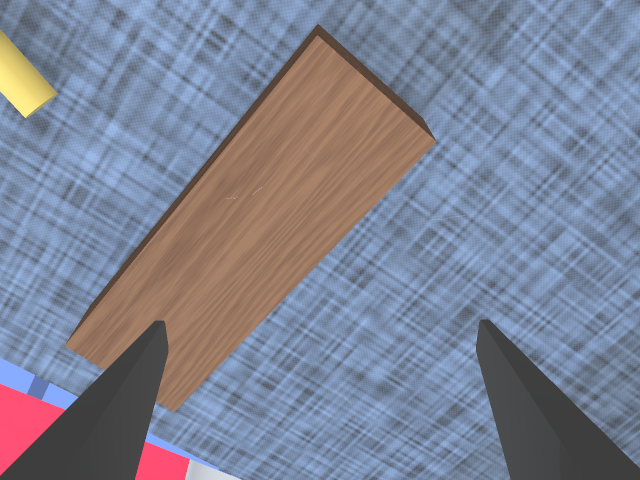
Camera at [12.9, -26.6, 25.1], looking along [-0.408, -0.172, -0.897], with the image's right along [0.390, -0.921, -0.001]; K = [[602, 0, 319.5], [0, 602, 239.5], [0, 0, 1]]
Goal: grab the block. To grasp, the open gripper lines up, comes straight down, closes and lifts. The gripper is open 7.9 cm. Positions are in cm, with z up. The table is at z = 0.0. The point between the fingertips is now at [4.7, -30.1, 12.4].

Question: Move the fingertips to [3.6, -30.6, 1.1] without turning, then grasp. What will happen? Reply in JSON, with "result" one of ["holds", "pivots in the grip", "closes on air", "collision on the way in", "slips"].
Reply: {"result": "collision on the way in"}
